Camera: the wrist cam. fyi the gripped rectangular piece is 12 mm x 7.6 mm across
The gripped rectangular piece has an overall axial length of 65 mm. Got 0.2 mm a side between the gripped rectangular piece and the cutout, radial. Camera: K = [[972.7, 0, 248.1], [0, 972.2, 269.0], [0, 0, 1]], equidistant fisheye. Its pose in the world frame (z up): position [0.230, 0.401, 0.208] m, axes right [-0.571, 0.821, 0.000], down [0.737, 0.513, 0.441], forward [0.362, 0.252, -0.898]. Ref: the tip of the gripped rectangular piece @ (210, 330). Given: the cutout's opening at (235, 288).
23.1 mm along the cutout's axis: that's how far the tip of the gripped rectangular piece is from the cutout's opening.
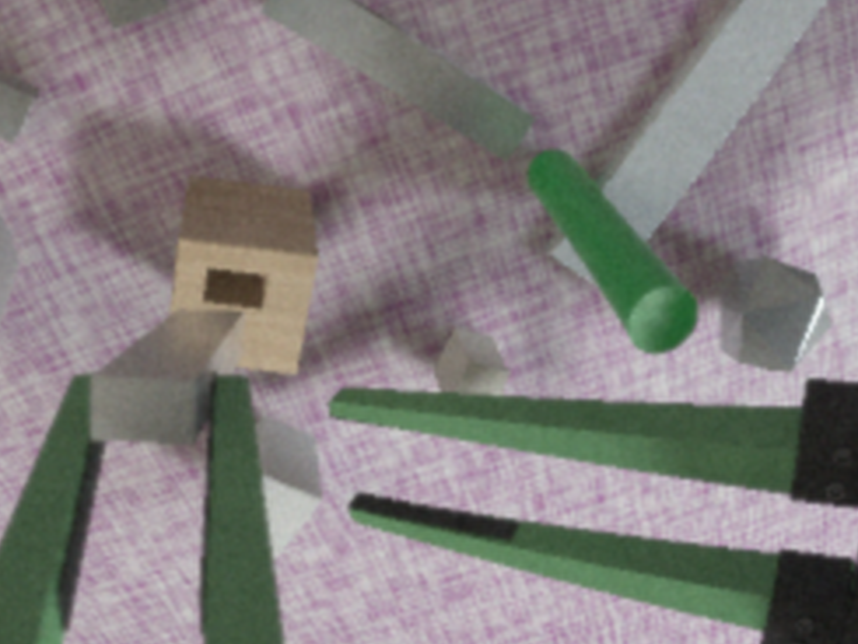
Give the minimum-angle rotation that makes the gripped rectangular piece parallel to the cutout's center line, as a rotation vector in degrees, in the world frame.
[-16, 15, 0]
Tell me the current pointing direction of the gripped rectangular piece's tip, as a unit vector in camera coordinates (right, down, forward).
[0.08, -0.08, 0.99]
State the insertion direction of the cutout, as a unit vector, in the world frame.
[0.00, 0.00, -1.00]
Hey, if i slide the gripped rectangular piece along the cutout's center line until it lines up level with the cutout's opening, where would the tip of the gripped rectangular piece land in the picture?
(214, 273)
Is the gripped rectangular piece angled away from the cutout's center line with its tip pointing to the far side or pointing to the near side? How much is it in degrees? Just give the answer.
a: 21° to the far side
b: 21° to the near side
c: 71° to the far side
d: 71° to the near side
a
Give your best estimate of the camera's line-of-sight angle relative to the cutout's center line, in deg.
27°
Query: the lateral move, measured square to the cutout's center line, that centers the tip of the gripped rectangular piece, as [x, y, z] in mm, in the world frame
[0.5, 5.4, 0.0]
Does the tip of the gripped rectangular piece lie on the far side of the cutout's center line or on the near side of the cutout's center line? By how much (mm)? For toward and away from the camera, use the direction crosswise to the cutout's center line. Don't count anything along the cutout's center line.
near side, 3.2 mm
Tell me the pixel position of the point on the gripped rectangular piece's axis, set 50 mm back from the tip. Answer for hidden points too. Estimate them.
(164, 385)
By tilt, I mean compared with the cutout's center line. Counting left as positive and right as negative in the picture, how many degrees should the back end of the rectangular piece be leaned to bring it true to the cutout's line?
-6°
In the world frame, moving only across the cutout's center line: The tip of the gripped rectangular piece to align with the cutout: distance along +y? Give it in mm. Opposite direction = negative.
5.4
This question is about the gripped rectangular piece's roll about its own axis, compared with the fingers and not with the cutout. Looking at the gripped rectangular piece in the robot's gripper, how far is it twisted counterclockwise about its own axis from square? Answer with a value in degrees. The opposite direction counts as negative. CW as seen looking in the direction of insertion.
-1
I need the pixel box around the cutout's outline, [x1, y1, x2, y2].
[202, 267, 268, 309]
